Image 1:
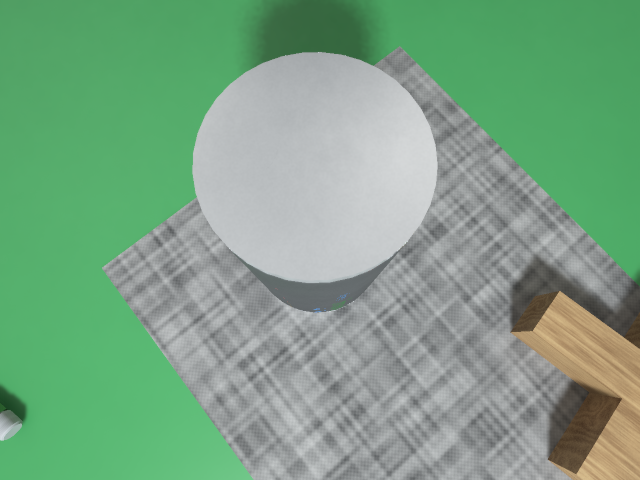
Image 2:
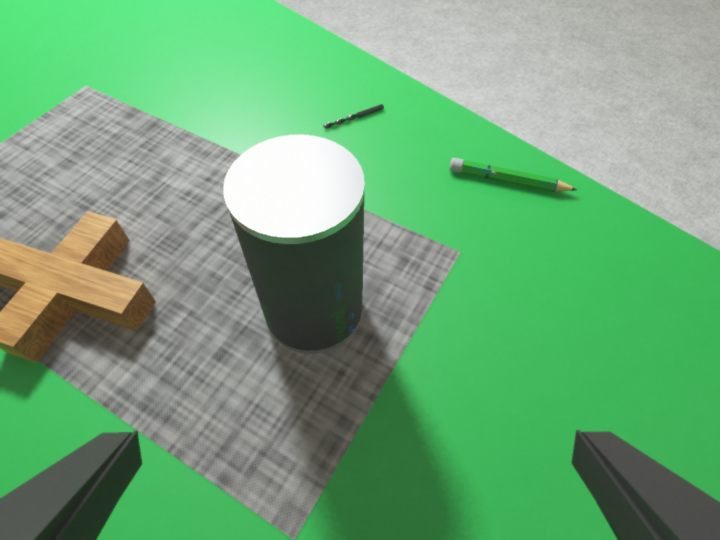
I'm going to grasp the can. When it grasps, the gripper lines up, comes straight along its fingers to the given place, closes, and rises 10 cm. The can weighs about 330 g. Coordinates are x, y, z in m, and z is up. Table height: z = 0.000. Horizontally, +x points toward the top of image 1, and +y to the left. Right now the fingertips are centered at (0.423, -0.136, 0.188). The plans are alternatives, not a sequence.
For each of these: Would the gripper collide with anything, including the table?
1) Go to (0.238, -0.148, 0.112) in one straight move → Yes.
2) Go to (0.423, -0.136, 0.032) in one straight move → No.
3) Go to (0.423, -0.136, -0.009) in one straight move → Yes.
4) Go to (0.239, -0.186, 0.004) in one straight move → Yes.
